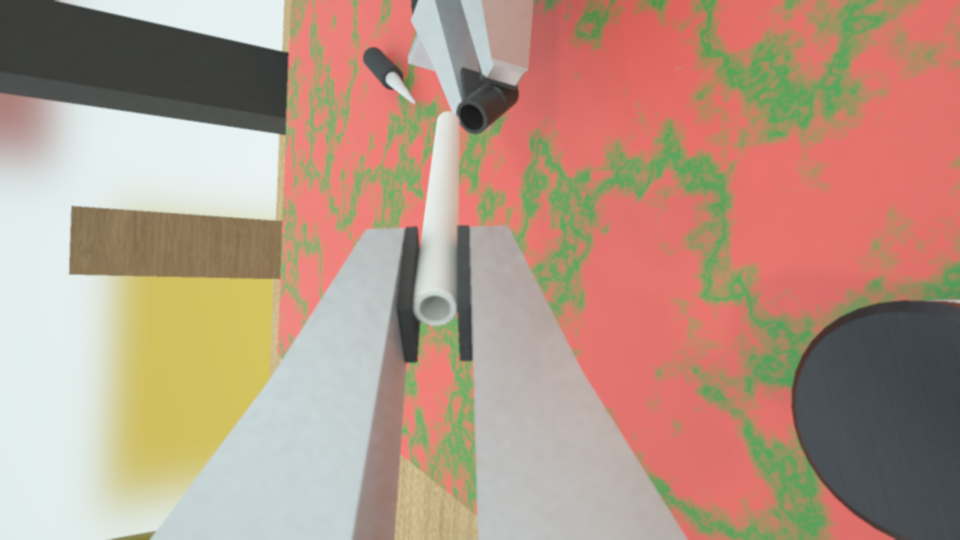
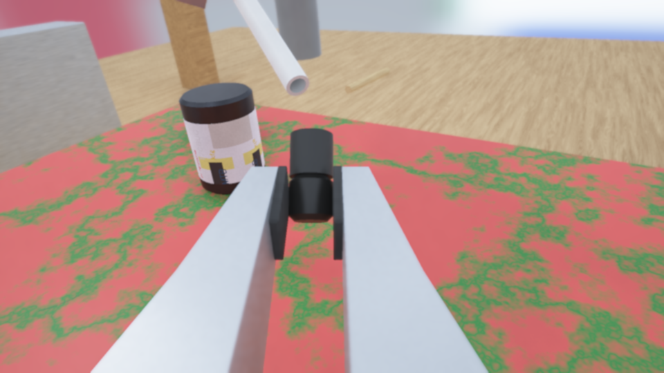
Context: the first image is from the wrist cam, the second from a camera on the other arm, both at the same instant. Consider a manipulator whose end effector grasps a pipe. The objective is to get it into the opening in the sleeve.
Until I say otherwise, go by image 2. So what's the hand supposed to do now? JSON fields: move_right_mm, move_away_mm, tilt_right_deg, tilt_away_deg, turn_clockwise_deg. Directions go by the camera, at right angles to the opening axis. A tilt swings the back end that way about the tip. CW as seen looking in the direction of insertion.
{"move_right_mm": 4.0, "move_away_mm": 1.7, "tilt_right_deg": 23, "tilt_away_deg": -25, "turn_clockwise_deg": 0}
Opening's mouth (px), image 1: [471, 117]
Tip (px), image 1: [448, 122]
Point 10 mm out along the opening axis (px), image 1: [455, 130]
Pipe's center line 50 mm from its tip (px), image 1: [443, 184]
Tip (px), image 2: [297, 85]
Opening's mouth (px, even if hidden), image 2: [311, 135]
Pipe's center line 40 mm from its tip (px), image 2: [252, 12]
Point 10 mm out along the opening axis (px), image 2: [312, 101]
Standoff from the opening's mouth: 13.8 mm
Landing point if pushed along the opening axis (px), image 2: [297, 132]
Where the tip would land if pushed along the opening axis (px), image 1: [471, 105]
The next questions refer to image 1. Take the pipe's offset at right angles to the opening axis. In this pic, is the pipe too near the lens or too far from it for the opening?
Too near
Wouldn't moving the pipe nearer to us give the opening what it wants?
No
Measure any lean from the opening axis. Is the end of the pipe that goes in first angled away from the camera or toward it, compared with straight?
away
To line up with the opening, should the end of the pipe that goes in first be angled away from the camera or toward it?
toward
